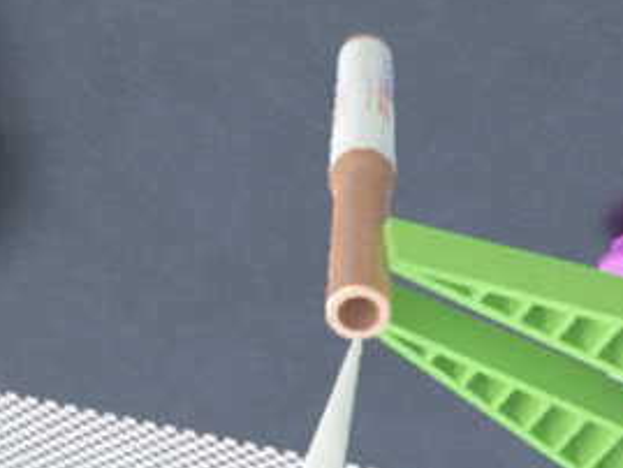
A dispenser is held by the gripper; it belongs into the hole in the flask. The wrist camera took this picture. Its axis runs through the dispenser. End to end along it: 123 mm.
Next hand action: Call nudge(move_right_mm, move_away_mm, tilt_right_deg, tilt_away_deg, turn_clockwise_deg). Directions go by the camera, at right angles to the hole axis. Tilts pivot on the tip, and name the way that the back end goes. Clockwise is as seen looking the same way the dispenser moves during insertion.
nudge(-0.2, -2.8, 7, 7, 0)

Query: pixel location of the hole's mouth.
[358, 313]

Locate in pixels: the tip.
[358, 337]

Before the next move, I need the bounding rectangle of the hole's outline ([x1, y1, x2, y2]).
[336, 295, 380, 331]

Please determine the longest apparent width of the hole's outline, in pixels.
44

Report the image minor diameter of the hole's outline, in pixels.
35

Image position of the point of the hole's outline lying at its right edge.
[380, 314]

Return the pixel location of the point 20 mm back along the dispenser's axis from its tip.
[344, 388]

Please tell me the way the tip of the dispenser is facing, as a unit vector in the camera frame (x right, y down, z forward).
[0.06, -0.36, 0.93]

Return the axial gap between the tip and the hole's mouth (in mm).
4.5

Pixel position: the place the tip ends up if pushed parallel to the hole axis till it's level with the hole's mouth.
[359, 324]
